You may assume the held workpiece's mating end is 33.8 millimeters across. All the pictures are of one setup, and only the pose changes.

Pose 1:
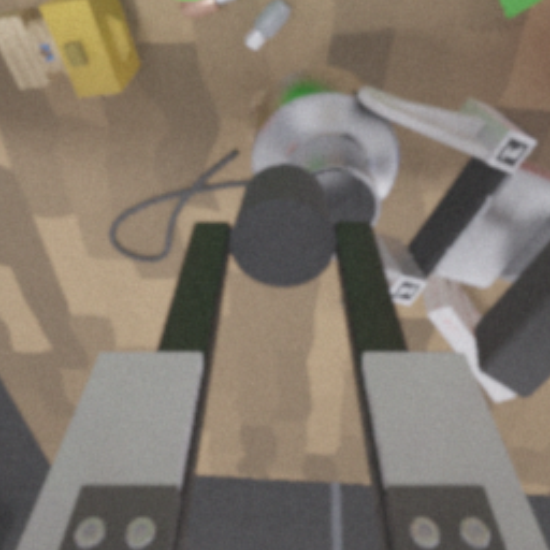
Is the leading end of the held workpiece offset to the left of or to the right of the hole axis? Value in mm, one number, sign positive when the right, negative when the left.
-18.9
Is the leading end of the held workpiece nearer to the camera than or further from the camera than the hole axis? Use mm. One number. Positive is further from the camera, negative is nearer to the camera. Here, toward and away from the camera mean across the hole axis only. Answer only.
-7.0
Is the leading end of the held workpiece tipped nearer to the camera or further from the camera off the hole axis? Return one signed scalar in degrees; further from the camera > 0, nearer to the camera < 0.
0.2

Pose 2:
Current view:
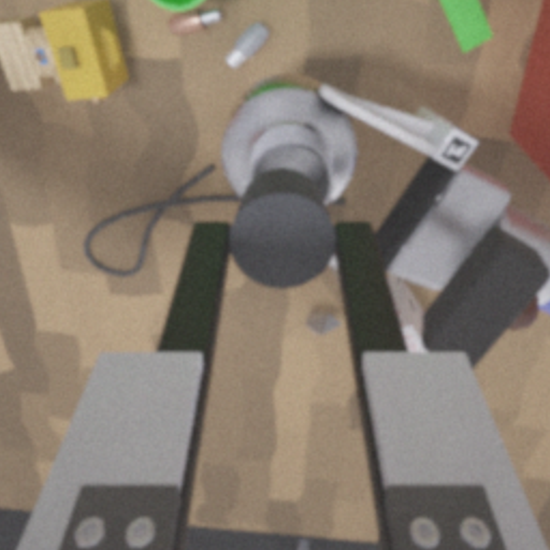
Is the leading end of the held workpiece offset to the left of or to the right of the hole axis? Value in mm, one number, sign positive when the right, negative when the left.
-4.1
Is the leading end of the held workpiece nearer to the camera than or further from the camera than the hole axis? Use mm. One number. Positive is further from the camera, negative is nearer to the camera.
0.0
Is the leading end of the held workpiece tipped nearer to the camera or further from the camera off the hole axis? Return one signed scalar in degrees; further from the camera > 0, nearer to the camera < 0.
0.0
